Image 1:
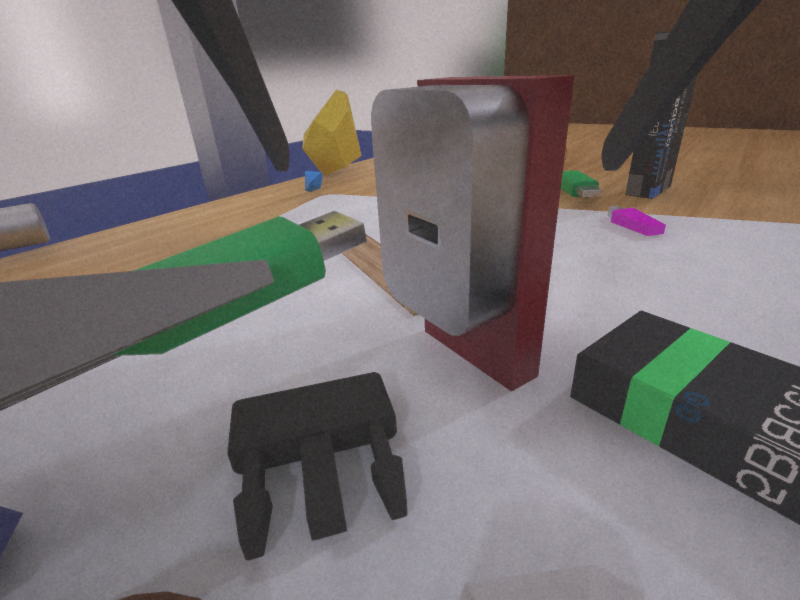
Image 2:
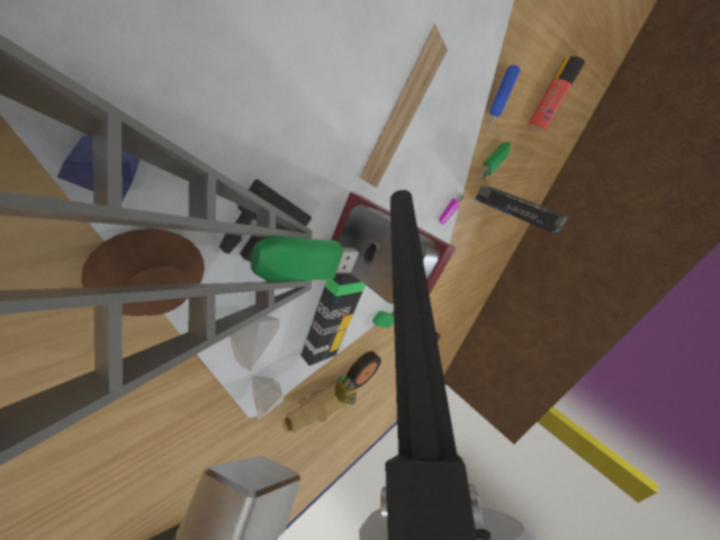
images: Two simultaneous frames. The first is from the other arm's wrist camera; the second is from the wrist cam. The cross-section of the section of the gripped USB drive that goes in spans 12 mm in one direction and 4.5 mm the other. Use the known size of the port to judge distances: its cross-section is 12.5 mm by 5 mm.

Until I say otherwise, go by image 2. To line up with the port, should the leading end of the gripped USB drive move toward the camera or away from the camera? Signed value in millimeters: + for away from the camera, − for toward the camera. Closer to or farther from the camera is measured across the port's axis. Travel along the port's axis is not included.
+4.7

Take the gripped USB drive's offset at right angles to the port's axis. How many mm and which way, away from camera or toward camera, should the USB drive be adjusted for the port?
4.7 mm away from the camera.

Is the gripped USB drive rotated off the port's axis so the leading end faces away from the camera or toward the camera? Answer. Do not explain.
Toward

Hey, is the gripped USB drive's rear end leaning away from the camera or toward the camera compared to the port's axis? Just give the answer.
Away

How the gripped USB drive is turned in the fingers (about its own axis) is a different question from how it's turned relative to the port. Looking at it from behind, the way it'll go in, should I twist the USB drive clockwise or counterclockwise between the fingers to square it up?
counterclockwise

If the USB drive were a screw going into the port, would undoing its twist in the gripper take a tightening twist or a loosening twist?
It would take a loosening twist of 30 degrees.

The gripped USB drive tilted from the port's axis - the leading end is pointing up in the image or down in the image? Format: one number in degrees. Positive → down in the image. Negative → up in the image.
-1
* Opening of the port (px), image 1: (422, 228)
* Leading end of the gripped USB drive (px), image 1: (350, 225)
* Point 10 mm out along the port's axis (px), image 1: (389, 238)
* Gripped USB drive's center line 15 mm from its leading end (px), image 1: (289, 250)
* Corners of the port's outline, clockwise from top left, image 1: (407, 213), (437, 225), (438, 245), (408, 232)
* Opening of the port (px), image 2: (370, 253)
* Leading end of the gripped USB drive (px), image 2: (352, 260)
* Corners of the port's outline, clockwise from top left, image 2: (371, 241), (377, 245), (368, 264), (363, 260)
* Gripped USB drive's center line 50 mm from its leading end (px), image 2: (255, 258)
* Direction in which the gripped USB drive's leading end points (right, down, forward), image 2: [0.73, -0.01, 0.68]
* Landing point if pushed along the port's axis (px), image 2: (376, 261)
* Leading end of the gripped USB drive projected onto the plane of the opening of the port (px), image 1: (426, 206)

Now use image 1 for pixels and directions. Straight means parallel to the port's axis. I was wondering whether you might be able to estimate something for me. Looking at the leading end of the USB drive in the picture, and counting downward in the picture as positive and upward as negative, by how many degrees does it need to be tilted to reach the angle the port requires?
+7°

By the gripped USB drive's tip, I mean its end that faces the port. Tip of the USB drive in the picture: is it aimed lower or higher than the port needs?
higher

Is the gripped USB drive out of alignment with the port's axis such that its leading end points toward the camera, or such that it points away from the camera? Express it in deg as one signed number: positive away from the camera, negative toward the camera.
+1

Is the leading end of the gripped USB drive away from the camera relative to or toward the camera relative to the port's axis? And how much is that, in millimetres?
Toward, 3.8 mm
